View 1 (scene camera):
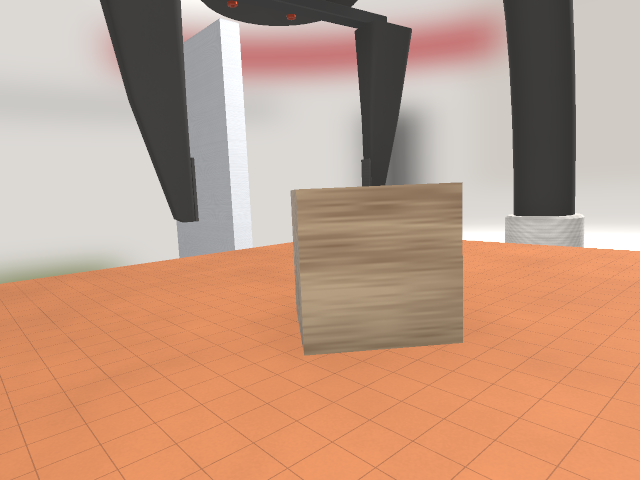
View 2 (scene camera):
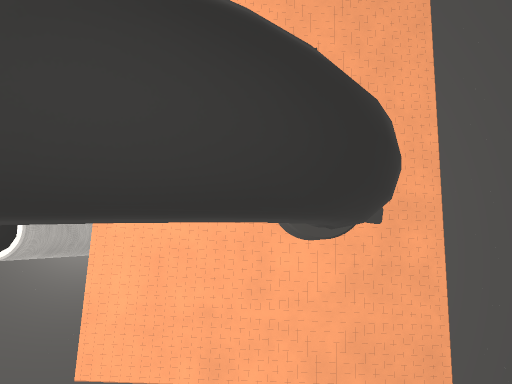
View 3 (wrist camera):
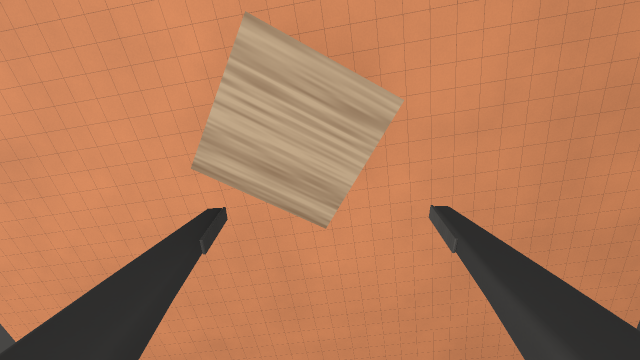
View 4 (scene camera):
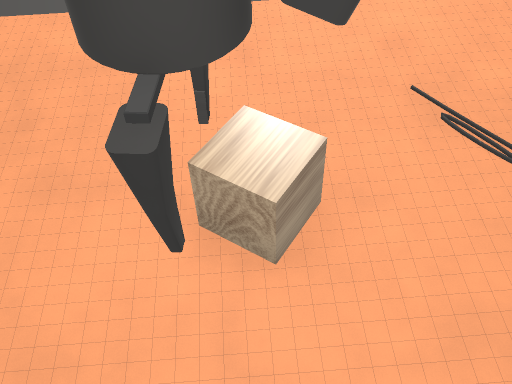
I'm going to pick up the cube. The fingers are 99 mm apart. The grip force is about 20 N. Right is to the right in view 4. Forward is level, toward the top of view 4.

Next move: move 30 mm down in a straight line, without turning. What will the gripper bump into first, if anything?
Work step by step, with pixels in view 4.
Path of the gripper's tip: (192, 176) to (197, 207)
Height above the table: 51 mm to 21 mm
Nothing is in the way.
Answer: Nothing
